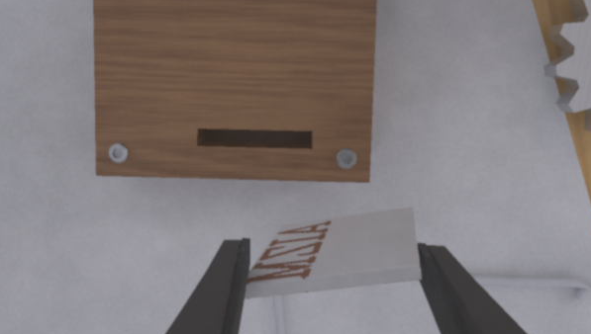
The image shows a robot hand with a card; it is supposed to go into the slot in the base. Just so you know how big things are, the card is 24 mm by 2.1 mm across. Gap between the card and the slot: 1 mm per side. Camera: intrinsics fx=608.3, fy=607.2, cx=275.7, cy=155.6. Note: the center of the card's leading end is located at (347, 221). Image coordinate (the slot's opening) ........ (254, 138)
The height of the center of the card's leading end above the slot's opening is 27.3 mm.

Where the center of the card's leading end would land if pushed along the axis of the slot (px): (337, 193)
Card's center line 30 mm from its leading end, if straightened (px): (366, 272)

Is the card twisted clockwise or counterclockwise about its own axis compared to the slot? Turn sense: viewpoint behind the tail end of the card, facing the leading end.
Counterclockwise
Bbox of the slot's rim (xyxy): [197, 128, 312, 149]

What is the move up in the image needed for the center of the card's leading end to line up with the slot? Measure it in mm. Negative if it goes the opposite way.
12.5

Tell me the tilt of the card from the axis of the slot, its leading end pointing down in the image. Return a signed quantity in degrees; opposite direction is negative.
-2

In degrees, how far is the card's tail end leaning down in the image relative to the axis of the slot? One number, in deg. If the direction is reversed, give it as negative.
2
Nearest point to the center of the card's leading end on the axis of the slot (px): (244, 152)

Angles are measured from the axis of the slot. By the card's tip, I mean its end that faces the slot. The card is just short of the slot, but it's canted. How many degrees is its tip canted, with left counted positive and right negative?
-9°
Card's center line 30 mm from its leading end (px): (329, 277)
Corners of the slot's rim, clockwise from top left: (197, 128), (312, 131), (312, 149), (197, 146)

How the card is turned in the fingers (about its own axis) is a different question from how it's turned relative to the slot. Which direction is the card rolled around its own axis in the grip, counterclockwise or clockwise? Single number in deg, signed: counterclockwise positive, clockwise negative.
12
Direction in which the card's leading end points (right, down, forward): [0.19, -0.15, 0.97]
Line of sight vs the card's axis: 15°
